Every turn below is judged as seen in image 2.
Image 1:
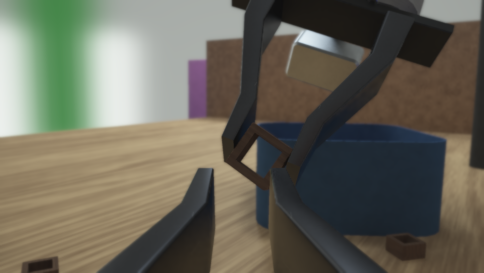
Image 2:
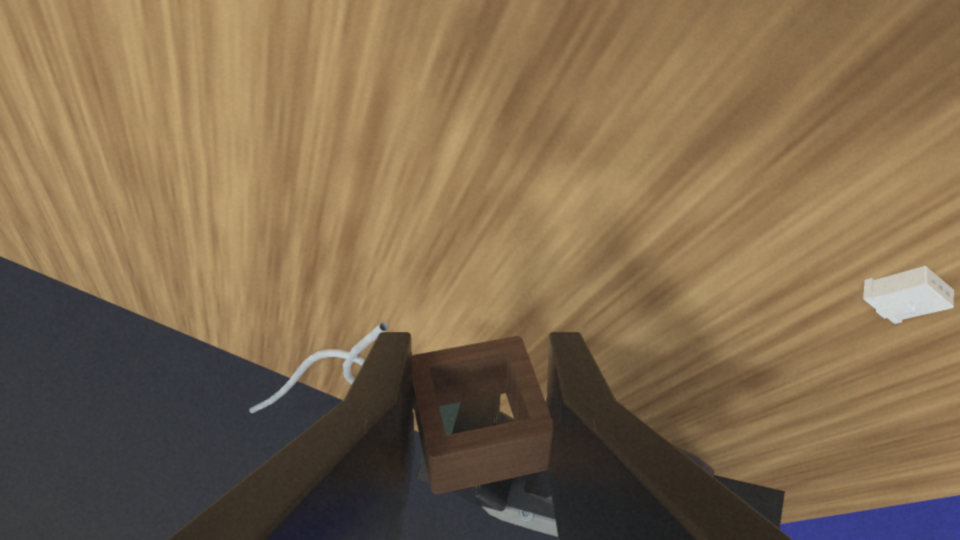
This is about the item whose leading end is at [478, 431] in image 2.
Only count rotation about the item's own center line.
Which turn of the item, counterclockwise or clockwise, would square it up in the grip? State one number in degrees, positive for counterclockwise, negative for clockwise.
-14
